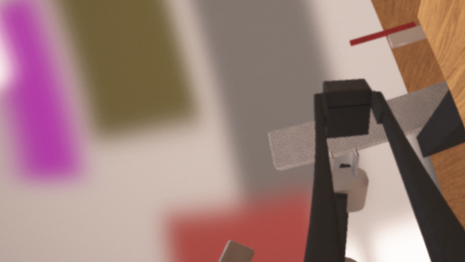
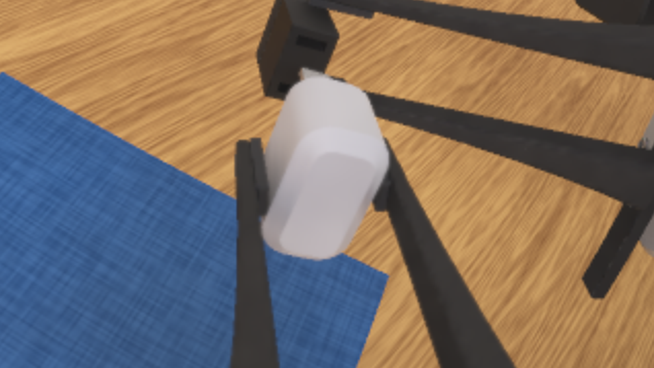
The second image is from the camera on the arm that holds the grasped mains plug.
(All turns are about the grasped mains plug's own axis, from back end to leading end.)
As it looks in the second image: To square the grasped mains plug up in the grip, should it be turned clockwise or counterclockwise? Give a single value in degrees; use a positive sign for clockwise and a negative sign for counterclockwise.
-16.8

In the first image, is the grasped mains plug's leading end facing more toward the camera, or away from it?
Toward

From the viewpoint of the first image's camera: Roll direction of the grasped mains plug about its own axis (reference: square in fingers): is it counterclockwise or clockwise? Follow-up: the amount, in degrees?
16.8° counterclockwise

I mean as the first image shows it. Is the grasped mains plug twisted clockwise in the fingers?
No

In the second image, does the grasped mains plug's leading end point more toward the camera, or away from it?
Away
